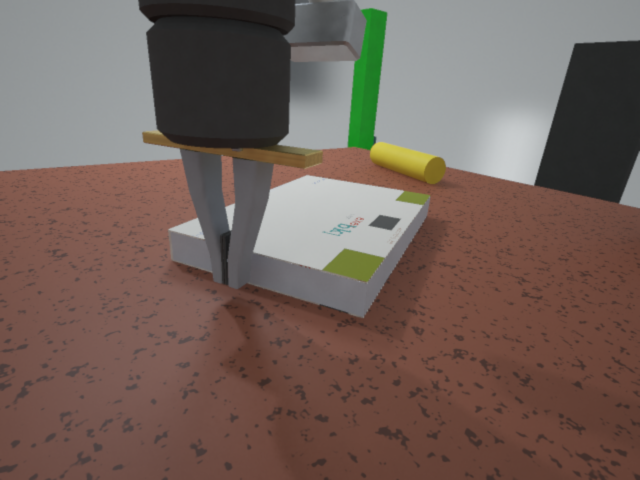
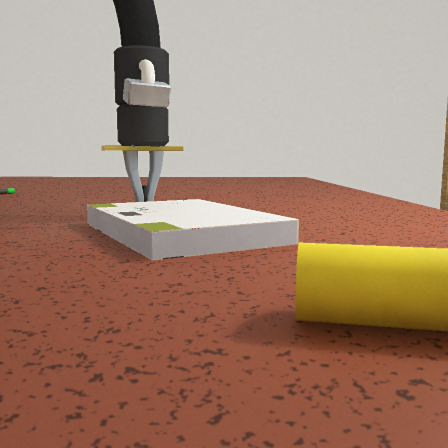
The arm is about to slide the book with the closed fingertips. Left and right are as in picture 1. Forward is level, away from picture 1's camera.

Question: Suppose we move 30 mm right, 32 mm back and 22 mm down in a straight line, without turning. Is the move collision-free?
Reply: No.
